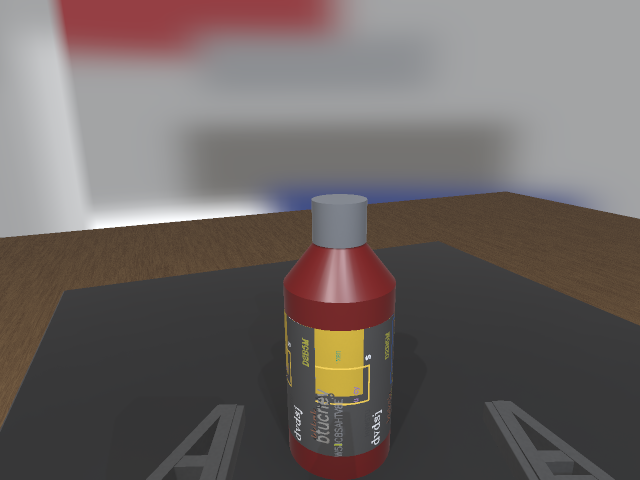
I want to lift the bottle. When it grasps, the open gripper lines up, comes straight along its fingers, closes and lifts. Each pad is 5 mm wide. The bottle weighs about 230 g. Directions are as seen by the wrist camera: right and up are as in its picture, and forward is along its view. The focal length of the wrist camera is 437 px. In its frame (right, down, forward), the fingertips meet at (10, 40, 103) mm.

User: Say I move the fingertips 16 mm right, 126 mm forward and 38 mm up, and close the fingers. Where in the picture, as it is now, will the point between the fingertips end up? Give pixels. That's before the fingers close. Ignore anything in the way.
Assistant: (371, 244)

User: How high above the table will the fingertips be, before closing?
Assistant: 120 mm

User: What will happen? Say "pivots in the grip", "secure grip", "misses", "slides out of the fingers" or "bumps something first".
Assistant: bumps something first
